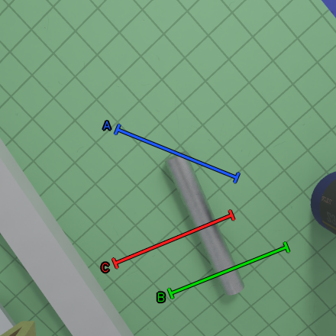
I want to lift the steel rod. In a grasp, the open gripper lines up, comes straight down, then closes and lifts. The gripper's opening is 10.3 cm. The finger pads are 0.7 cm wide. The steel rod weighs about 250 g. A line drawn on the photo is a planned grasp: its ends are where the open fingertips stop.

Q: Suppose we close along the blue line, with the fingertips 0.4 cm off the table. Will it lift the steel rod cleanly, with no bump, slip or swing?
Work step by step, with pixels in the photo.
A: Open fingertips: [117, 129] and [236, 177]
Way in: clear.
The fingers overlap it by 1.4 cm from their tips.
They only catch its edge, so the first finger pushes it aside.
Answer: No
